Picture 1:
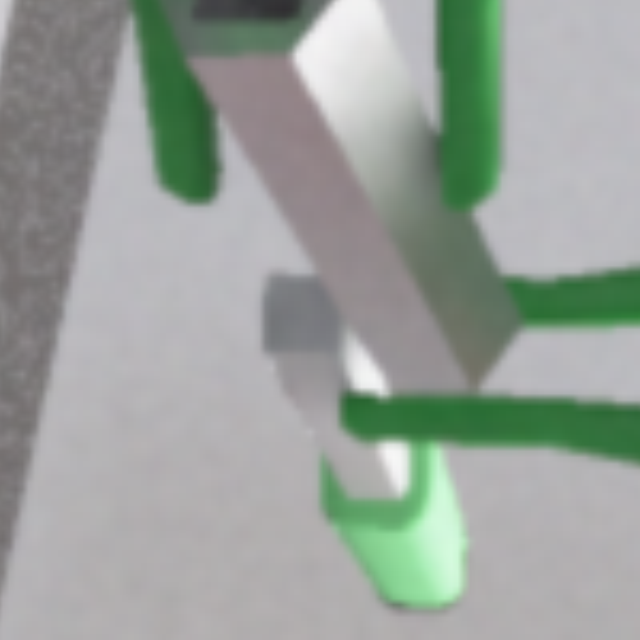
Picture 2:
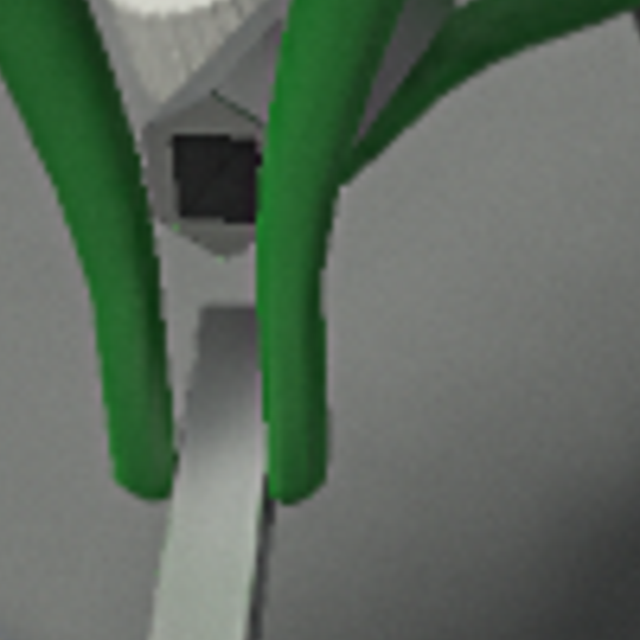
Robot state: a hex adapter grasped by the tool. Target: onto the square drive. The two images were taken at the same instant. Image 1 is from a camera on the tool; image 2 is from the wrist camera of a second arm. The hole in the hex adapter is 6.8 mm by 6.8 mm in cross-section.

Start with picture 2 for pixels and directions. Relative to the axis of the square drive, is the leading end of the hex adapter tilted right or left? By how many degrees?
left, 14°
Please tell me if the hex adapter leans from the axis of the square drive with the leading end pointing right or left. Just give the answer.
left
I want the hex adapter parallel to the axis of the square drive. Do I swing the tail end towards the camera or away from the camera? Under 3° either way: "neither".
towards
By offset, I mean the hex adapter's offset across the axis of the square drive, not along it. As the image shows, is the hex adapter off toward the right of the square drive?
No
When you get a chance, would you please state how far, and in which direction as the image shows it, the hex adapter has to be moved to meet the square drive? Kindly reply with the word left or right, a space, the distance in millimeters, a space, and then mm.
right 4 mm
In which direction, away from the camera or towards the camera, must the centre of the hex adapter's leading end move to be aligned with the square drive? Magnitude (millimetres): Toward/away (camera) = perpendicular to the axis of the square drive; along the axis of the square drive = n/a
away, 11 mm
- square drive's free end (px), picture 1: [302, 313]
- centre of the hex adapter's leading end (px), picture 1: [441, 326]
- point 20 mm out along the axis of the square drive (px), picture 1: [274, 252]
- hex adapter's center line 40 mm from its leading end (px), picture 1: [299, 58]
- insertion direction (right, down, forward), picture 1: [0.02, 0.29, 0.96]
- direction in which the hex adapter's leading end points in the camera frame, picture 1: [0.20, 0.49, 0.85]
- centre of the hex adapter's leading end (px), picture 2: [218, 179]
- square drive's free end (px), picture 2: [245, 339]
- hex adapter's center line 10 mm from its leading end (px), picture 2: [260, 128]
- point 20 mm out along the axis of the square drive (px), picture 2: [266, 185]
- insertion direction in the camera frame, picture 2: [-0.04, 0.65, -0.76]
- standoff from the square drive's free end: 4 mm
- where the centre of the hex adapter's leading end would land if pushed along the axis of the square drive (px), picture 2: [212, 213]
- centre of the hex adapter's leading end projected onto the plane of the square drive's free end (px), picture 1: [444, 338]
